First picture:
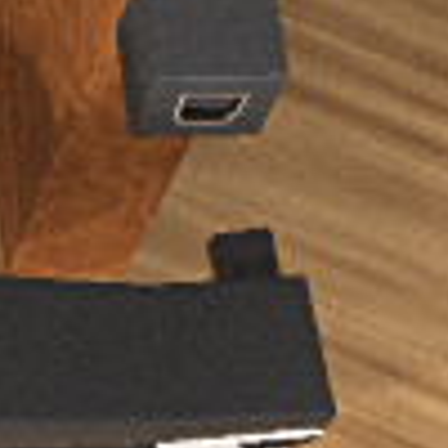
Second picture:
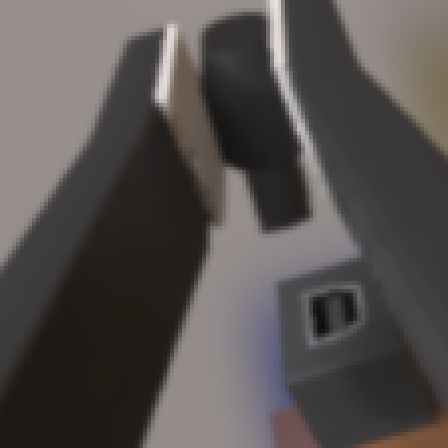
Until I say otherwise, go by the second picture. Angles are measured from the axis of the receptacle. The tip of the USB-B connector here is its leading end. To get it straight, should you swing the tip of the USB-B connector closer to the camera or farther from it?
farther
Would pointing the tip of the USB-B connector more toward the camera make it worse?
Yes
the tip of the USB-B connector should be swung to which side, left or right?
right
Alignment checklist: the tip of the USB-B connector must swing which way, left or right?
right
